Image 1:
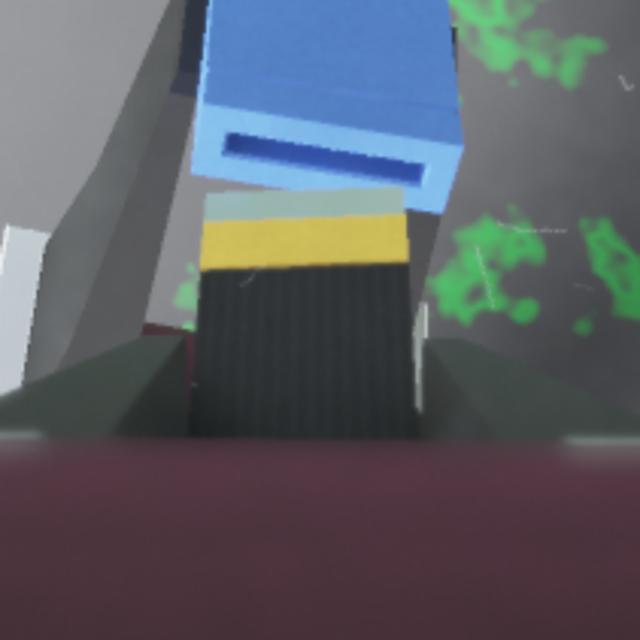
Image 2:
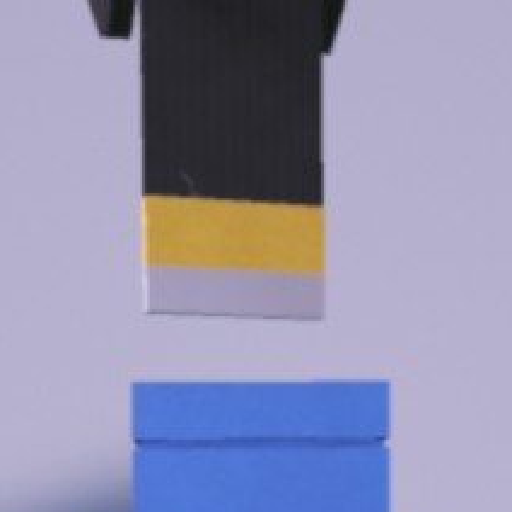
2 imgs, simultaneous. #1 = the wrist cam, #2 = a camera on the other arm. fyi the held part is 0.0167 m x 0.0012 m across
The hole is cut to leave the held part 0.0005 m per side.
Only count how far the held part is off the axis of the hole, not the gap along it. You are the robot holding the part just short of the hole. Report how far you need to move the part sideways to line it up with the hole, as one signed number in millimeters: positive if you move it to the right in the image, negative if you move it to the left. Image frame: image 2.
+2 mm
